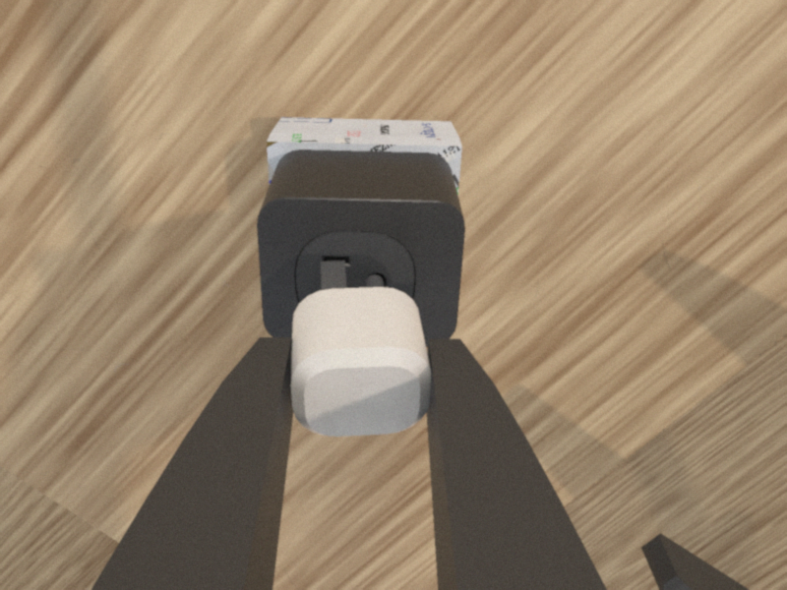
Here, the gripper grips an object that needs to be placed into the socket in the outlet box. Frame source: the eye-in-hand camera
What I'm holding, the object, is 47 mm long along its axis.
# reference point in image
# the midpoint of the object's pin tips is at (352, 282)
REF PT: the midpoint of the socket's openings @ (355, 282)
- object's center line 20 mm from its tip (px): (356, 327)
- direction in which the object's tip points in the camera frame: [-0.08, -0.57, 0.82]
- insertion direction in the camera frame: [-0.01, -0.48, 0.88]
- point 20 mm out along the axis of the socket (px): (352, 319)
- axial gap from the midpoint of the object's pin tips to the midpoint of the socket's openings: 1.7 mm
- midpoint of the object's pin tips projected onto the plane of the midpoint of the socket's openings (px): (352, 279)
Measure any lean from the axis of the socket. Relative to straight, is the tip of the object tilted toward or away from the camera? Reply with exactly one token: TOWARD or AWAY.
TOWARD
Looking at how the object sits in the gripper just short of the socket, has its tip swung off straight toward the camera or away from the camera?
Its tip has swung 5.7° toward the camera.
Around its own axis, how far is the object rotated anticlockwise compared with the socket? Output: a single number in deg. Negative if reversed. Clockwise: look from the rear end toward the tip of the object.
0.9
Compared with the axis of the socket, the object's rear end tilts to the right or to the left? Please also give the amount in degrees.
5.0° right
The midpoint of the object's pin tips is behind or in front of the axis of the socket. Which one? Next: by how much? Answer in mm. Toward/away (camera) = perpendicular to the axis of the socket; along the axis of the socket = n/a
0.9 mm in front
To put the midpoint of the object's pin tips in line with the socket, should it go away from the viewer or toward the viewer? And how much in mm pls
0.9 mm away
